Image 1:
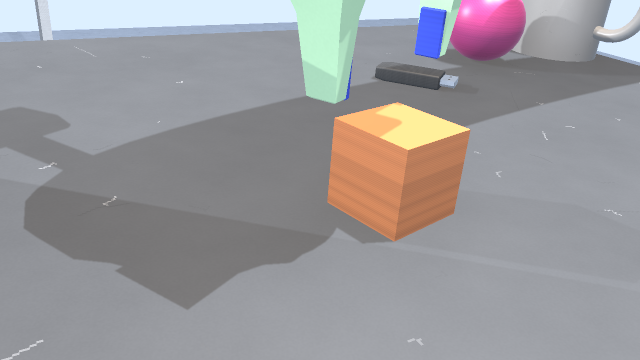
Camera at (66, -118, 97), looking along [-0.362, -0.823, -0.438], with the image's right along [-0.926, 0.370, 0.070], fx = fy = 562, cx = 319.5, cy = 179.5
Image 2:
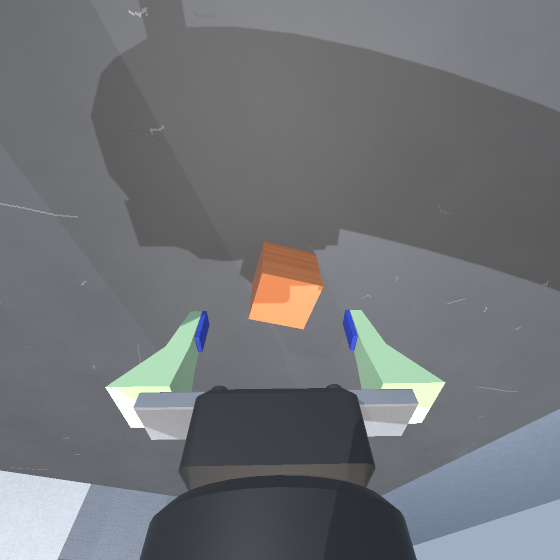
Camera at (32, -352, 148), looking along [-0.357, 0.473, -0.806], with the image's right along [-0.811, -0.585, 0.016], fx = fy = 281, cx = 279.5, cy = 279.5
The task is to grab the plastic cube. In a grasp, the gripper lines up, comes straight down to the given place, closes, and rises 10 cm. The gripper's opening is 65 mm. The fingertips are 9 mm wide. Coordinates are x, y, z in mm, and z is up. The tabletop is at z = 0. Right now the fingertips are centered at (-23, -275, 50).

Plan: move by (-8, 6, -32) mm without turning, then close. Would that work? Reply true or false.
true

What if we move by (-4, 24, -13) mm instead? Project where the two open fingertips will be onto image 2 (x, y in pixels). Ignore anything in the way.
(200, 330) and (315, 328)

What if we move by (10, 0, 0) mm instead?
(189, 308) and (328, 307)
